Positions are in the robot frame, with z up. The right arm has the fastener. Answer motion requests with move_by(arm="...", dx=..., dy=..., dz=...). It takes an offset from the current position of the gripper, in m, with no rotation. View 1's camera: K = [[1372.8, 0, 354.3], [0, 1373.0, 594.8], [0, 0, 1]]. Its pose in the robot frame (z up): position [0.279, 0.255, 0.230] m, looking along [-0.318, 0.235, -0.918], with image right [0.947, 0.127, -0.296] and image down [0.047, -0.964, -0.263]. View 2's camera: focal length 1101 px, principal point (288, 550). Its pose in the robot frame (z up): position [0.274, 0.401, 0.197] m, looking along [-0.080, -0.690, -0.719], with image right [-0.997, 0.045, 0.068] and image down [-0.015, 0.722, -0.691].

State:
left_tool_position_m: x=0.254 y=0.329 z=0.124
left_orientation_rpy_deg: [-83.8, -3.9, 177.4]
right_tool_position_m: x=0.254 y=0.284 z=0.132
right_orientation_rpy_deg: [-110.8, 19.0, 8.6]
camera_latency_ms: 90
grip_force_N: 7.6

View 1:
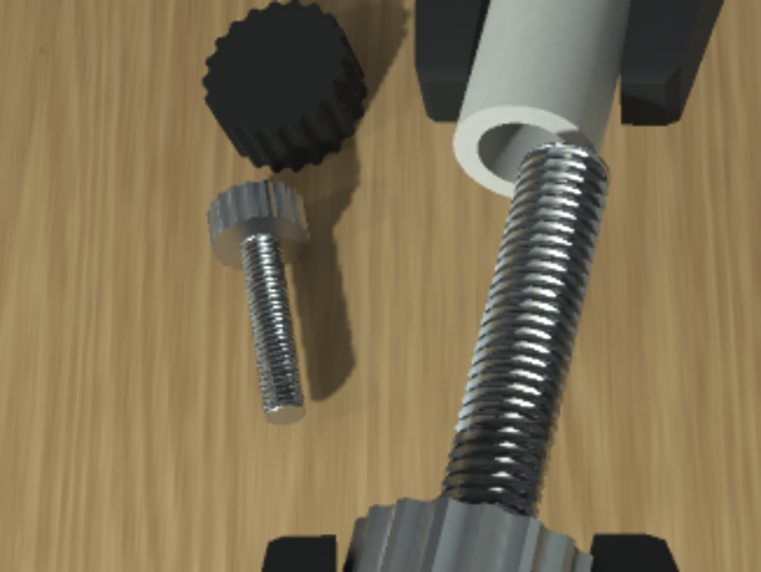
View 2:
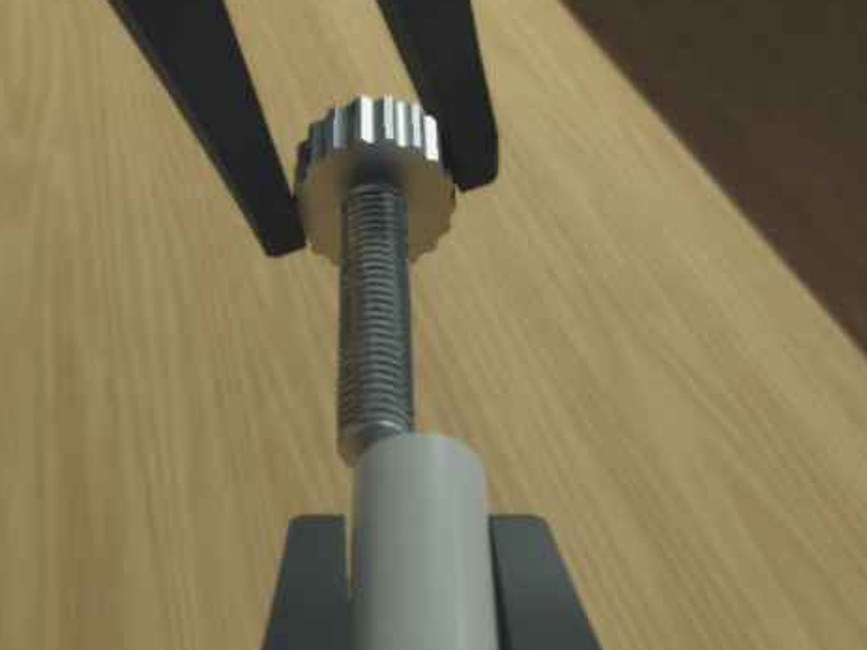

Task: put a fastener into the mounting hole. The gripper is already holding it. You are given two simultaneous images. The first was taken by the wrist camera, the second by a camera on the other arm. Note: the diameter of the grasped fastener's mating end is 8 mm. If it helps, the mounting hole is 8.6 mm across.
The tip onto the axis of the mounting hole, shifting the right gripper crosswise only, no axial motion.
move_by(arm="right", dx=-0.004, dy=0.000, dz=-0.001)
